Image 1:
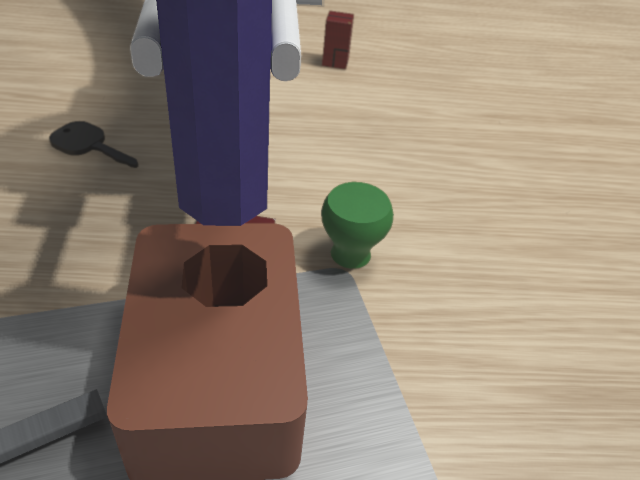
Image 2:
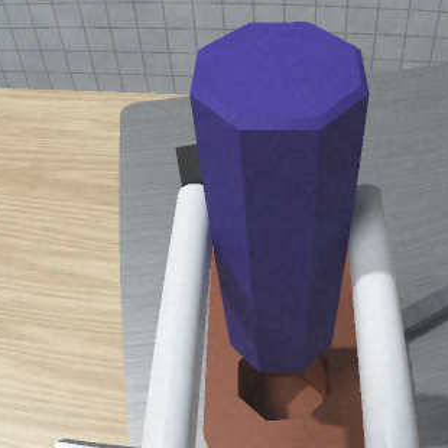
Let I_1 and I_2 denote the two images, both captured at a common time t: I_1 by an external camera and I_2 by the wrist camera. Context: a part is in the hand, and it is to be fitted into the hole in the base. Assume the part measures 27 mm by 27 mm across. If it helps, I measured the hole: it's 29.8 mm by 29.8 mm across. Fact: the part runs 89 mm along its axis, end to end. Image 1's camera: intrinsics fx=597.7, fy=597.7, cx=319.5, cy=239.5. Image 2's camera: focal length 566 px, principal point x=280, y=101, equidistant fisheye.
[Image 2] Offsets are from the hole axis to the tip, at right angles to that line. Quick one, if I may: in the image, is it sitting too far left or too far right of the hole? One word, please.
left
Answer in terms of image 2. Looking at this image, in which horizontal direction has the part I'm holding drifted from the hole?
To the left.
